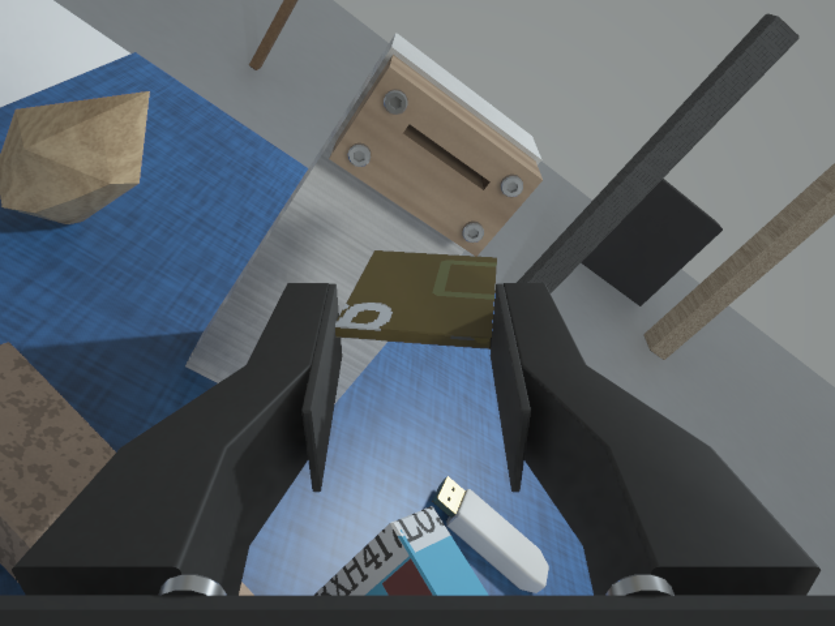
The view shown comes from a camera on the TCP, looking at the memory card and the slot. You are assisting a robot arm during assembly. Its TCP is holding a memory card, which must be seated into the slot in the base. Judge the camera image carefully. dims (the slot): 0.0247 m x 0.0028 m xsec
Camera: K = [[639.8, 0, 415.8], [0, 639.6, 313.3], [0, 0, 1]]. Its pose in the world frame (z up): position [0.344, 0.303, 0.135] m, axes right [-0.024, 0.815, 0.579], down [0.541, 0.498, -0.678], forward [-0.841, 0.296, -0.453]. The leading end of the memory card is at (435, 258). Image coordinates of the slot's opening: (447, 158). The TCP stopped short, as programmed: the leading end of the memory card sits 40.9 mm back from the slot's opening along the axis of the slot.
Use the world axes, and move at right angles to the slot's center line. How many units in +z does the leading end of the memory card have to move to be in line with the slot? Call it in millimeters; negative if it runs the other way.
6.6
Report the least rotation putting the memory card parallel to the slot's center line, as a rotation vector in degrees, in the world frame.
[0, 1, 9]
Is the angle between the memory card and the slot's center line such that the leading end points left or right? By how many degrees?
Right, 6°
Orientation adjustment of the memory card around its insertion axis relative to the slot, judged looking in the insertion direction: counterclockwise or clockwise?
clockwise
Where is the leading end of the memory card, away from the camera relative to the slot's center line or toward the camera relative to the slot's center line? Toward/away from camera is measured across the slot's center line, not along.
Away
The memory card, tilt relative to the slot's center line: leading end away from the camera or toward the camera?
Away
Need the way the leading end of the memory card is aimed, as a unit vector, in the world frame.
[-0.99, 0.15, -0.01]
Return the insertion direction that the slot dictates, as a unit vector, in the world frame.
[-1.00, 0.00, 0.00]
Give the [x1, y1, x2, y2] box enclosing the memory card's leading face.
[374, 249, 497, 267]
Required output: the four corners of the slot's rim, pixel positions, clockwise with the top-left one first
(409, 123), (490, 182), (483, 190), (402, 133)
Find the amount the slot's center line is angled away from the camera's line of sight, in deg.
19°
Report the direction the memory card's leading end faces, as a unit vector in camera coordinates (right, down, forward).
[0.14, -0.45, 0.88]
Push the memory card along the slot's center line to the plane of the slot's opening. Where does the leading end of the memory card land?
(435, 181)
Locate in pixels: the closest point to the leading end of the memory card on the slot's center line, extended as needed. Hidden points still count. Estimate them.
(451, 230)
